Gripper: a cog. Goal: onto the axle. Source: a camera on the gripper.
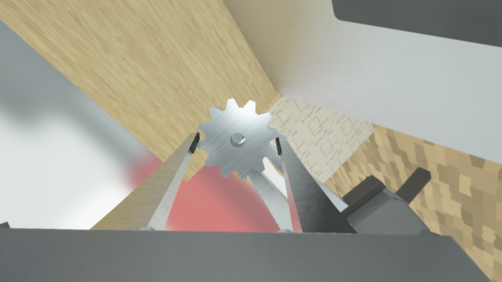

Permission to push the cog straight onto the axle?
Not yet. Move the cog 2.3 mm left and 1.8 mm down in the image. Then guide it straight on.

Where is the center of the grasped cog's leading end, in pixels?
x=238, y=136

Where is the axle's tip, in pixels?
x=235, y=137

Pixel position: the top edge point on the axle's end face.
x=235, y=131

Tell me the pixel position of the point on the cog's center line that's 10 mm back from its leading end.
x=237, y=139

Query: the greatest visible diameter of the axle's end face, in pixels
13

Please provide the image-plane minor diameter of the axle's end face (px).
13

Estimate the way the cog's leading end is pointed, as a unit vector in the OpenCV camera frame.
[0.00, -0.17, 0.99]

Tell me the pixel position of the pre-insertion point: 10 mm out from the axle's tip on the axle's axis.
x=234, y=140

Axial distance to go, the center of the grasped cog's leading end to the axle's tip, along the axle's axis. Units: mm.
Hard to tell when looking along the axis: about 0 to 14 mm. A side view would help.

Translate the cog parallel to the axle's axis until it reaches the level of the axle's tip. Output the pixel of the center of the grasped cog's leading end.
x=239, y=135
